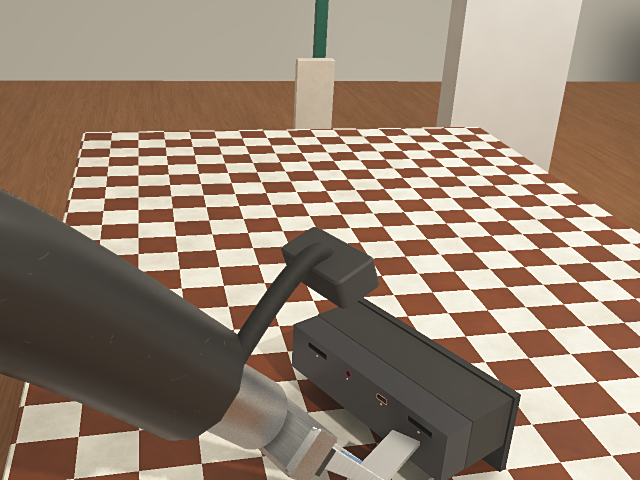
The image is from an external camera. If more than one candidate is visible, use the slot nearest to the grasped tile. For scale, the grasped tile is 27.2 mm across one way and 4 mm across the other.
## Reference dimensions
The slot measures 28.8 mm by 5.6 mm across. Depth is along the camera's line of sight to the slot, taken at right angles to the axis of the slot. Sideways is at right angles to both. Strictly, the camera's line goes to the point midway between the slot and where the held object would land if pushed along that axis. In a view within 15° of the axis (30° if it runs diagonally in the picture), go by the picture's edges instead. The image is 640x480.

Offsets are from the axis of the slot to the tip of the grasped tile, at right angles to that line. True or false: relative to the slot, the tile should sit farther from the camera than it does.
False
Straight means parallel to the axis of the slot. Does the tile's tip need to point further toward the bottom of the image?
Yes
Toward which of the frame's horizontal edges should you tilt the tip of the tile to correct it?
Toward the bottom edge
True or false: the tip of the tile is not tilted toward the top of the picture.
False
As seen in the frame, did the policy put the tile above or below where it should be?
Below
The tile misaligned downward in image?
Yes
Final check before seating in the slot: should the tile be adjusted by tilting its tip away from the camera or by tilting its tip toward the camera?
It should be adjusted by tilting its tip 11° toward the camera.
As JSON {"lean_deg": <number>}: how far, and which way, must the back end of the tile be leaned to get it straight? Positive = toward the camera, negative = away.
{"lean_deg": -11}
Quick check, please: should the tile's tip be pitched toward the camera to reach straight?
Yes
